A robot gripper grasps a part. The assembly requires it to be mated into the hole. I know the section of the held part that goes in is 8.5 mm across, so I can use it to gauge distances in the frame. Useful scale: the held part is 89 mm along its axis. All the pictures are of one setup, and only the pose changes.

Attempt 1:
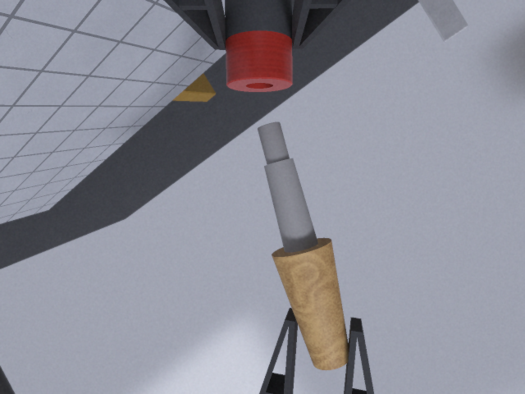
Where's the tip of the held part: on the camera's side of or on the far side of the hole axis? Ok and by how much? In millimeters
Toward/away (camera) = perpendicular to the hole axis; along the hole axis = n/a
0.8 mm to the far side

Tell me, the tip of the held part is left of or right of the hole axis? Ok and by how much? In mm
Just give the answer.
3.1 mm right
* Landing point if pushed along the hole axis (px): (268, 86)

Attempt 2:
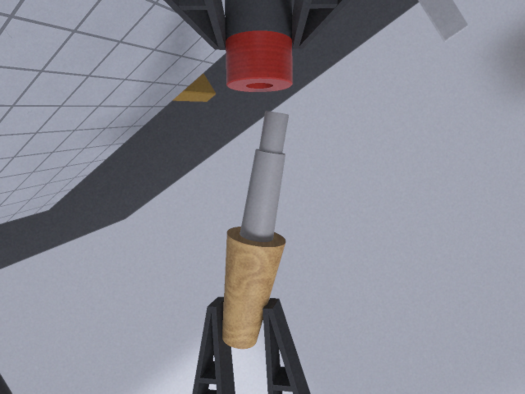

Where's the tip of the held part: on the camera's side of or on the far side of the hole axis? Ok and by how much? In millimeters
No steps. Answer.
2.6 mm to the camera's side

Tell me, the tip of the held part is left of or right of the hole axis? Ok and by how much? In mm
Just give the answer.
6.1 mm right
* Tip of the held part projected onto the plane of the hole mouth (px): (276, 83)

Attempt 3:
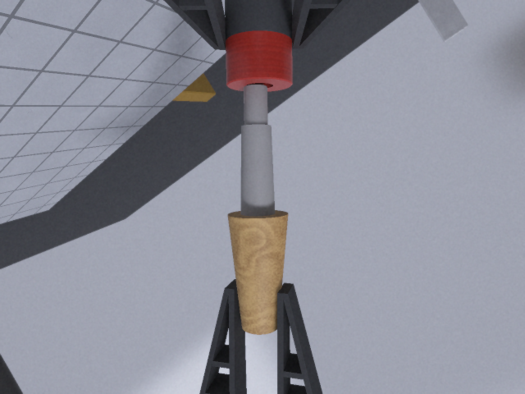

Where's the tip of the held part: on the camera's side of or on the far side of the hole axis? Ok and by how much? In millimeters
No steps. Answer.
0.8 mm to the far side

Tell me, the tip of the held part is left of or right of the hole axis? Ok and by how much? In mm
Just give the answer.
1.5 mm left
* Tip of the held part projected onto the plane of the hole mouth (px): (255, 86)

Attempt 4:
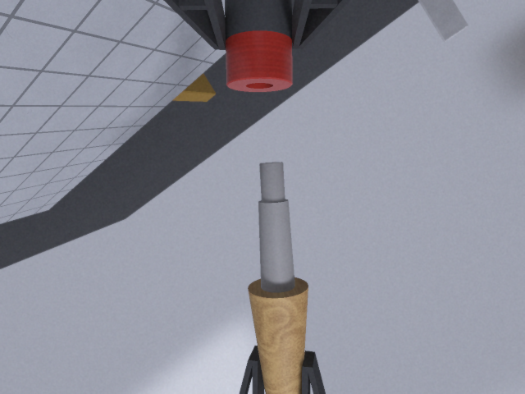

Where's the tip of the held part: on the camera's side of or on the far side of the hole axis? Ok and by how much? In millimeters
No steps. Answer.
2.1 mm to the camera's side

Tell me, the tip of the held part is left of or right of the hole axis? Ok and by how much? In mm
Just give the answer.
3.8 mm right
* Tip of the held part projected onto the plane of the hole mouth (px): (270, 84)

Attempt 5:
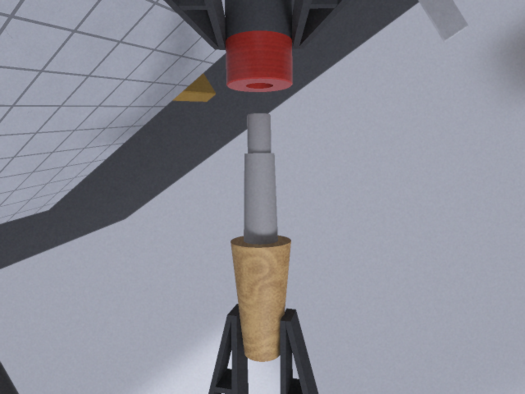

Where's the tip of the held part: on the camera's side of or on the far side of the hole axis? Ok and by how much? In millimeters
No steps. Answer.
0.0 mm

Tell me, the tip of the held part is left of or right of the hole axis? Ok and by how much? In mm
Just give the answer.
0.4 mm left
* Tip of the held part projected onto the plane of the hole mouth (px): (258, 85)

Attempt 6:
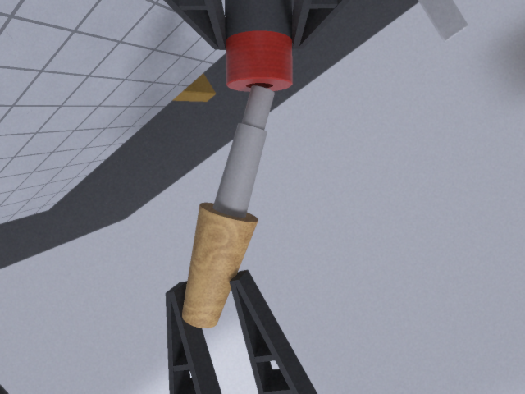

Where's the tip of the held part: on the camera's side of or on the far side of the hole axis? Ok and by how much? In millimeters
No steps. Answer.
0.6 mm to the camera's side

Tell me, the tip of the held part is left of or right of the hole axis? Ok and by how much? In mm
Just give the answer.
1.4 mm right
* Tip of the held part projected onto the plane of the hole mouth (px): (263, 85)
